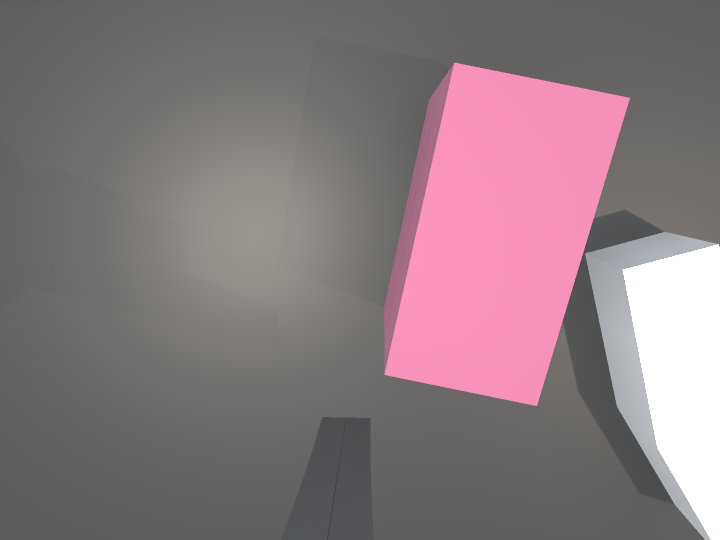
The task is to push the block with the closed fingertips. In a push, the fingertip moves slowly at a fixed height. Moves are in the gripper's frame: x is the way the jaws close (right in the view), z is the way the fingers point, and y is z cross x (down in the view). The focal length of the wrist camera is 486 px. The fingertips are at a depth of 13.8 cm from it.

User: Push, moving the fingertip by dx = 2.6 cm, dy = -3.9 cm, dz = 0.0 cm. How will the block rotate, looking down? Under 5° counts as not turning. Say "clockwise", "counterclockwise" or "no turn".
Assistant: no turn

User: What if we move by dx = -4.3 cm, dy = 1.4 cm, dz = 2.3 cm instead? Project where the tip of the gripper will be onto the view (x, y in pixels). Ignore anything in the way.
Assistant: (225, 432)

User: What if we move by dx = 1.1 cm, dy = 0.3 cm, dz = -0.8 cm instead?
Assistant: (387, 463)
